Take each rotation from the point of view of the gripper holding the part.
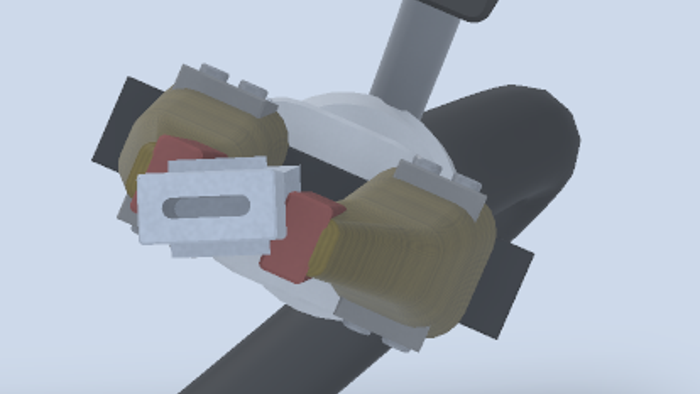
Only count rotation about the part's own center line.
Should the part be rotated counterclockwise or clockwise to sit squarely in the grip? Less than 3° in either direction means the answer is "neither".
Counterclockwise
